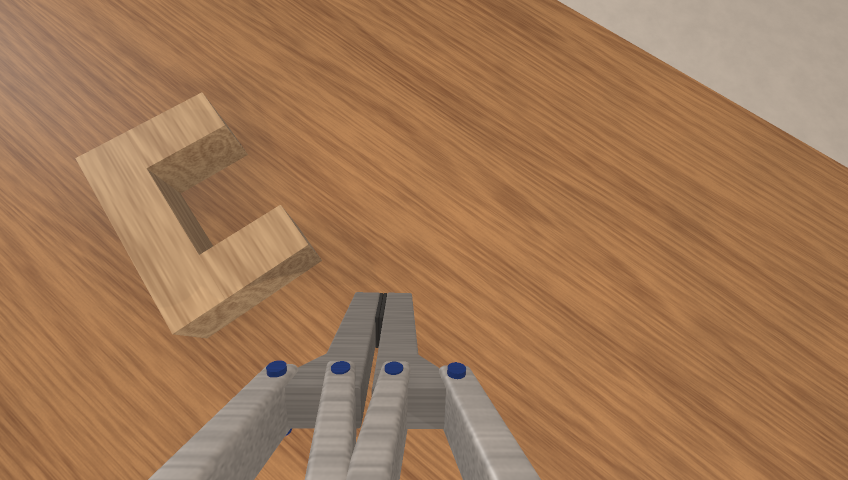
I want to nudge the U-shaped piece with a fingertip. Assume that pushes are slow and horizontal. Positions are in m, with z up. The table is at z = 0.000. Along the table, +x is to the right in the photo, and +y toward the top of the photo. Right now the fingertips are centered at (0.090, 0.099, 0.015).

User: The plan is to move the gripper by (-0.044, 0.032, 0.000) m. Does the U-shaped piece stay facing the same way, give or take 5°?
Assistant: No.

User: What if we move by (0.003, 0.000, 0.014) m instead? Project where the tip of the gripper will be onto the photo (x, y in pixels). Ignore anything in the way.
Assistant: (390, 301)

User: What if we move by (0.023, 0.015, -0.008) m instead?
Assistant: (443, 272)

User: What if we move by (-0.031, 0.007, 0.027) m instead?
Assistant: (276, 270)
